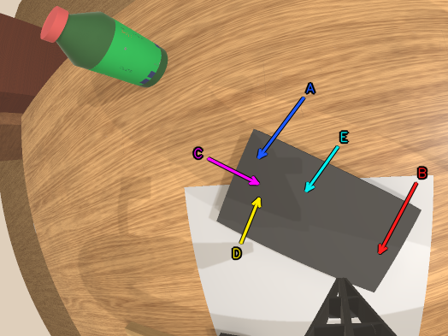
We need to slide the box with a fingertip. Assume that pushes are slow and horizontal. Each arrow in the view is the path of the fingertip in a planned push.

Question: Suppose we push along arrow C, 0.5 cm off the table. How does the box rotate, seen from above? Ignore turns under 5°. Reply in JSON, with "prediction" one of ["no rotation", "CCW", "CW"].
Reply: {"prediction": "no rotation"}
